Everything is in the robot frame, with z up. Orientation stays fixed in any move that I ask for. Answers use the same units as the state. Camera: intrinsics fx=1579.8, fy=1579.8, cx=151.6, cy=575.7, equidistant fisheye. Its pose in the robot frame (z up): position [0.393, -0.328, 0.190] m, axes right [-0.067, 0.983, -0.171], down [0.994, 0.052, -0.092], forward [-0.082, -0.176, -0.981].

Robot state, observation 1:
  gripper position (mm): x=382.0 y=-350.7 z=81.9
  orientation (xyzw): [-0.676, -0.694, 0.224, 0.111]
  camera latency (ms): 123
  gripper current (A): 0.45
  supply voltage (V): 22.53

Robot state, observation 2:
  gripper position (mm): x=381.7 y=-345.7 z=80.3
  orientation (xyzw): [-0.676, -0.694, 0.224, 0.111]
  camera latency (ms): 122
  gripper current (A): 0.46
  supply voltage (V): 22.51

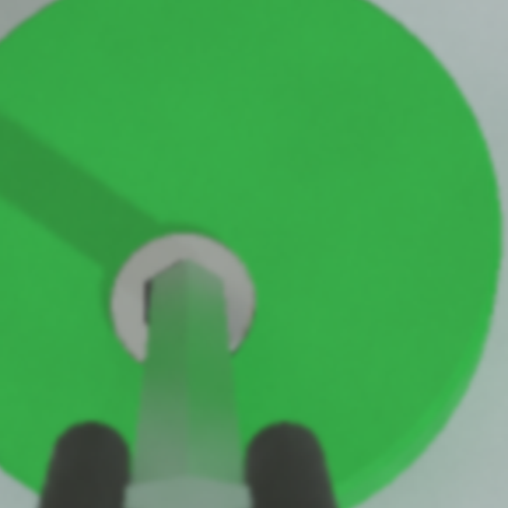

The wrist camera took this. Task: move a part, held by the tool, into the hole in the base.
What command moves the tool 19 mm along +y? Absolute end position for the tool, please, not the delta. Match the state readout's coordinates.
x=381.7 y=-326.7 z=80.3

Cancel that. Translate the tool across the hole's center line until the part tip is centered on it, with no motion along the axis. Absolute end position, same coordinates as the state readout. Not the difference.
x=381.5 y=-347.0 z=80.3
